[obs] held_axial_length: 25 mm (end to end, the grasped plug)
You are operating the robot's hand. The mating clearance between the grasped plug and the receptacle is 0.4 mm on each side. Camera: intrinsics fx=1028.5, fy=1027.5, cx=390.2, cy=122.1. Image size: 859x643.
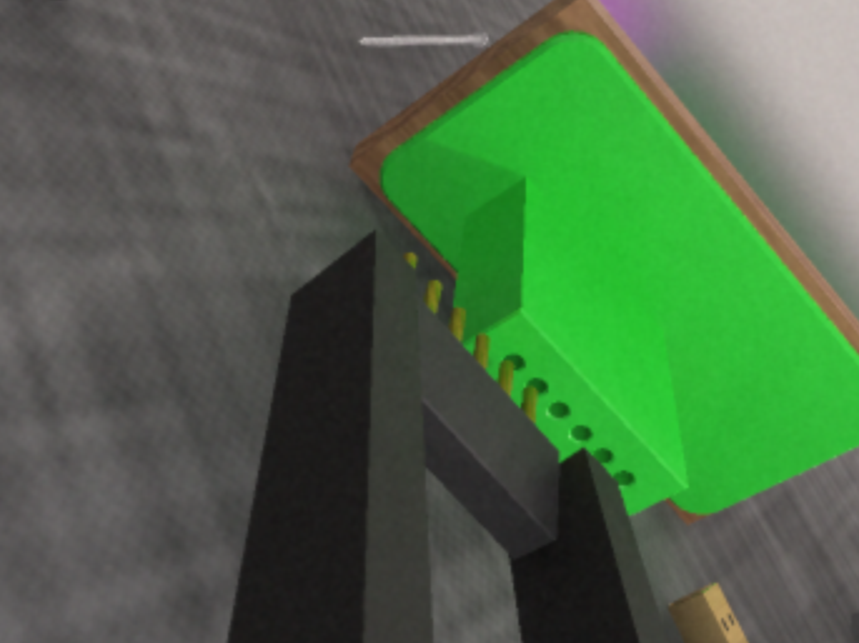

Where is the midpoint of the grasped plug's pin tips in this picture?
(470, 326)

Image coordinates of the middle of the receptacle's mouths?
(569, 423)

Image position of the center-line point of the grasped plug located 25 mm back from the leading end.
(448, 456)

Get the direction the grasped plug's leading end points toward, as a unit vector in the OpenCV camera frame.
[0.17, -0.40, 0.90]

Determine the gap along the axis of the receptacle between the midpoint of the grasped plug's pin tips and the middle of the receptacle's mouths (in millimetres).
2.0 mm

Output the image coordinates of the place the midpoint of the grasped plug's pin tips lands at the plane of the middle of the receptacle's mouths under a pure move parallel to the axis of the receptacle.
(471, 317)

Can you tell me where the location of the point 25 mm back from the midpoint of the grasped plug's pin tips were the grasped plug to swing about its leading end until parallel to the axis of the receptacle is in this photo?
(456, 464)

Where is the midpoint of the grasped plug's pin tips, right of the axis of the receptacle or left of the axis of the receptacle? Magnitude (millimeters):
left, 13.8 mm

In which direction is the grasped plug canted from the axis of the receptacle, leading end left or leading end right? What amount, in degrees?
right, 2°

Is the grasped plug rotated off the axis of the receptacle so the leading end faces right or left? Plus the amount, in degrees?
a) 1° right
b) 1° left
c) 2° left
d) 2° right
d

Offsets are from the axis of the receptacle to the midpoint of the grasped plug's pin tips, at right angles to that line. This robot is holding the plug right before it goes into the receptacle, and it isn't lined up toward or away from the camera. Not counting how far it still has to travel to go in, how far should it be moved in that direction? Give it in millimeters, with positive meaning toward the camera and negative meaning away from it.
-17.2 mm

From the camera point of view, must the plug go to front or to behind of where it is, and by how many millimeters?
To behind, 17.2 mm

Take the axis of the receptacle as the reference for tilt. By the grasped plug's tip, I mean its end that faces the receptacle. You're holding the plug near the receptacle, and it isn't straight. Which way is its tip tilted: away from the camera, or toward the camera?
away

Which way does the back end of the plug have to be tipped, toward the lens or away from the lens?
Away from the lens
